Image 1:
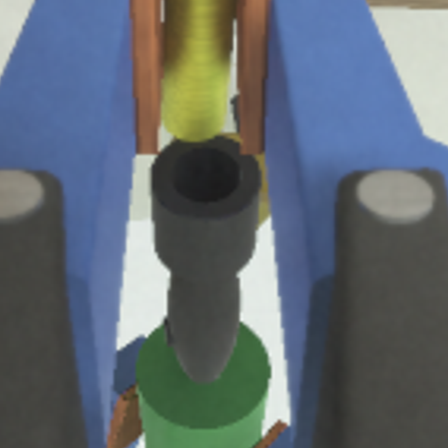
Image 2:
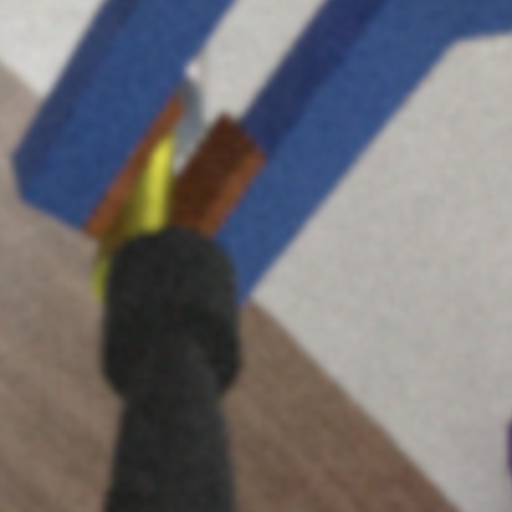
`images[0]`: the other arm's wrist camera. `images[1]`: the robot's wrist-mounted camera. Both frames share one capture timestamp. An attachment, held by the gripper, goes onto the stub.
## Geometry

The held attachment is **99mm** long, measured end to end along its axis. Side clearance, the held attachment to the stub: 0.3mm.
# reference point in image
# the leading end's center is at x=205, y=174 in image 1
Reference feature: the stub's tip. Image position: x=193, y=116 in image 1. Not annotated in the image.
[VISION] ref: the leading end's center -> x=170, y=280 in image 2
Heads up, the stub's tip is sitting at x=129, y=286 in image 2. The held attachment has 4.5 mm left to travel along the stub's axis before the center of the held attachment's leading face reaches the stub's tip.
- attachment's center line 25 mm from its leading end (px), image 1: x=204, y=280
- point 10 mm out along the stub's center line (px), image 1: x=190, y=167
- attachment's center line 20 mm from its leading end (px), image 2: x=171, y=396
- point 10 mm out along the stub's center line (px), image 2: x=124, y=336
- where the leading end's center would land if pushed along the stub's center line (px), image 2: x=171, y=258
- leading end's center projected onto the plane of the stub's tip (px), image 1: x=207, y=151

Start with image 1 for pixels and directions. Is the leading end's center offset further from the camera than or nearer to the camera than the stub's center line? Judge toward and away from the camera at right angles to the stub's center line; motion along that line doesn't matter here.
nearer

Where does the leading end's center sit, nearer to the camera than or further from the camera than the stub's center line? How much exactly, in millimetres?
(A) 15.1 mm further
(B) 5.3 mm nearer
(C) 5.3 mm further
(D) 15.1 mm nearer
B

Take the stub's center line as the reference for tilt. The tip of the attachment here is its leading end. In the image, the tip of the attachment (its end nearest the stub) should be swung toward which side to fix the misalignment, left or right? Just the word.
right

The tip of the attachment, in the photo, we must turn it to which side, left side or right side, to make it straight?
right
